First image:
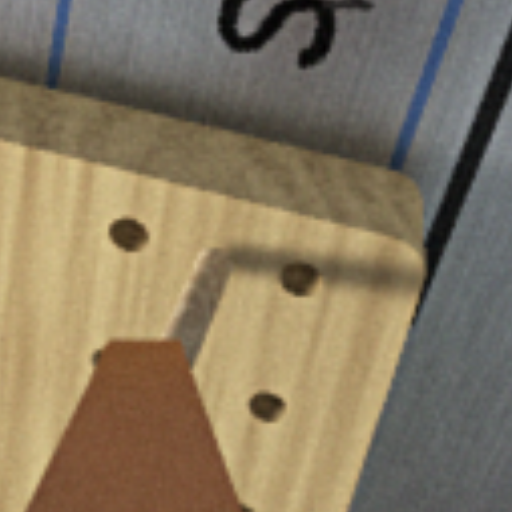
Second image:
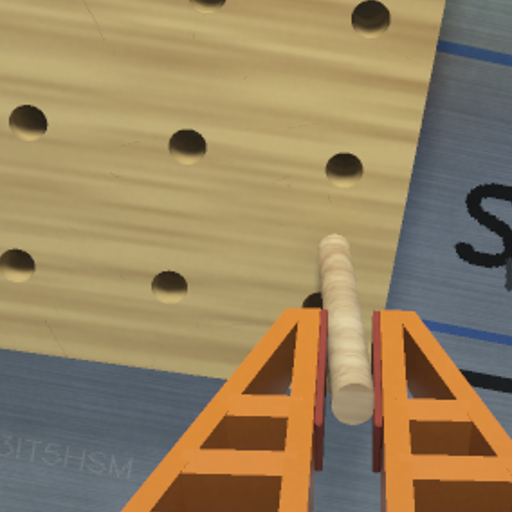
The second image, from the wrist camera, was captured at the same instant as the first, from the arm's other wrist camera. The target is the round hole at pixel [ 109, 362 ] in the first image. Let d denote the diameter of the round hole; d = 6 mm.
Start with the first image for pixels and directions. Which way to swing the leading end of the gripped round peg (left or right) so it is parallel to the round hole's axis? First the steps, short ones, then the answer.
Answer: Leading end at (215, 263)
10 mm back along its center line: (196, 306)
If it were straight, that would be at (203, 311)
The difference has a component of 7.7 px left
At about 7.69 px/mm, that's 7.7 / 7.69 = 1.0 mm
Its back end leans asin(1.0 / 10) = 6° that way, so its leading end points right
Answer: Left

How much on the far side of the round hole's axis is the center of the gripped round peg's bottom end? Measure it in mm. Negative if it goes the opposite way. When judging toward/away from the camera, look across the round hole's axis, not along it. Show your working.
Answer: The first image: leading end at (215, 263), round hole at (109, 362)
The second image: leading end at (334, 249), round hole at (187, 146)
Let g be the gap along the axis, d the offset away from the first image's camera, and s the offset to the right in the first image
s ≈ 10.5 mm
In the first image it looks -17.5 mm out along the axis: 0.72 g + 0.69 d - 0.03 s = -17.5
In the second image it looks 28.0 mm across the axis (right is positive): -0.99 d + 0.15 s = 28.0
Solving: g = 1.7 mm, d = -26.7 mm
Answer: -26.7

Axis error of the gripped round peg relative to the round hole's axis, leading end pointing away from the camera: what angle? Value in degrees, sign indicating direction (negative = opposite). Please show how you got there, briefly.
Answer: If it were straight, the gripped round peg would be seen about 39° from end-on
It's seen about 37° from end-on
Its back end leans 39 - 37 = 2° closer to the camera, so its leading end points farther from the camera
Answer: 2
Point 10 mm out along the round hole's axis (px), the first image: (91, 411)
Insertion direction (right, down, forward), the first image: [0.24, -0.41, 0.88]
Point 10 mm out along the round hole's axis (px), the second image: (176, 174)
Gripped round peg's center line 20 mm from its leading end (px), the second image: (342, 312)
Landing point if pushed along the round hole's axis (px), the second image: (334, 244)
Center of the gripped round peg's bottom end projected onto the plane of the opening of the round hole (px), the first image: (217, 255)
